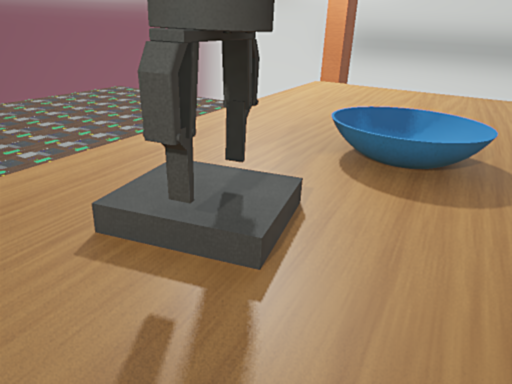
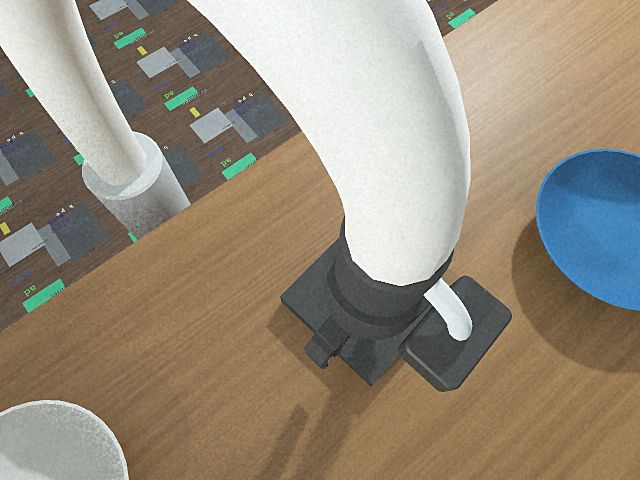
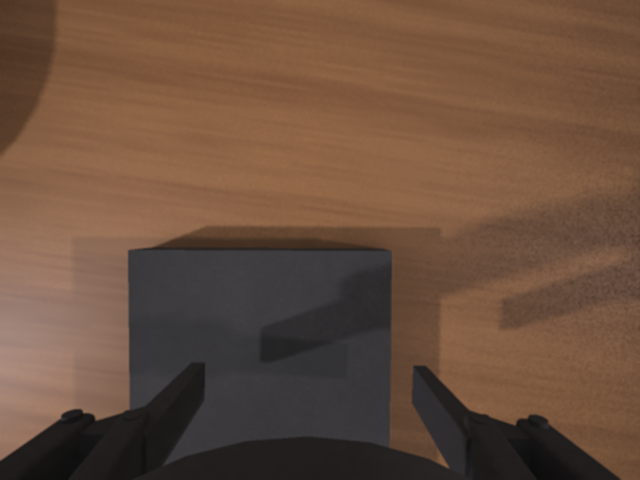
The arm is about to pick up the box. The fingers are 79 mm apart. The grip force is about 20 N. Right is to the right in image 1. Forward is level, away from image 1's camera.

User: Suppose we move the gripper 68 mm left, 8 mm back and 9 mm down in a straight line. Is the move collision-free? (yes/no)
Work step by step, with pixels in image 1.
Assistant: Path of the gripper's tip: (211, 177) to (111, 189)
Height above the table: 42 mm to 33 mm
Nothing is in the way.
Answer: yes
